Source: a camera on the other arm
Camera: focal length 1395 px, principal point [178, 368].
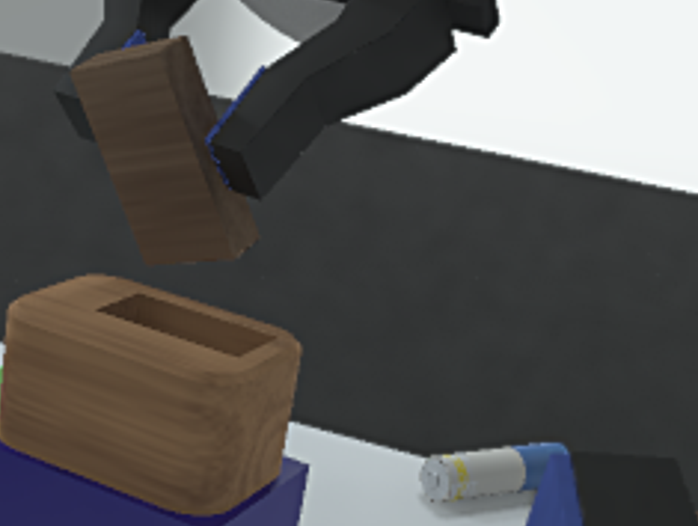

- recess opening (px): [186, 323]
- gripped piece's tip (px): [202, 253]
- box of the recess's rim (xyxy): [94, 292, 278, 357]
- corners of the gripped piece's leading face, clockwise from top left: [148, 265], [172, 247], [258, 240], [234, 259]
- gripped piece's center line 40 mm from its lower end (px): [138, 83]
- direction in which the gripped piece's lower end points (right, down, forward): [0.34, 0.86, 0.37]
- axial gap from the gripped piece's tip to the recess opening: 7.0 mm
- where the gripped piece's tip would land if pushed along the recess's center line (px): [198, 283]
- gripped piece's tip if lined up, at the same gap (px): [191, 291]
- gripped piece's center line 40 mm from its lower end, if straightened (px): [228, 72]
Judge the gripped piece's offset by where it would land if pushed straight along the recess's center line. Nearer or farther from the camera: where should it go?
nearer
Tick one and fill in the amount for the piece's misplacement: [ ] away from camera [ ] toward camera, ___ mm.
Away from camera, 28.7 mm
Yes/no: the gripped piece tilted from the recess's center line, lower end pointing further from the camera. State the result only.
yes
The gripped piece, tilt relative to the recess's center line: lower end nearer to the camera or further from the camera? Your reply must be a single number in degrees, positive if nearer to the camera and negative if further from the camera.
-4
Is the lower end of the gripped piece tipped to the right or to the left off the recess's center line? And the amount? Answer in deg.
right, 28°
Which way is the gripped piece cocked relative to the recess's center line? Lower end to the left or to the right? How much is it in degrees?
right, 28°
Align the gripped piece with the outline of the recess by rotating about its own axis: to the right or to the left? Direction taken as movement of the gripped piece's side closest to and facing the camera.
right
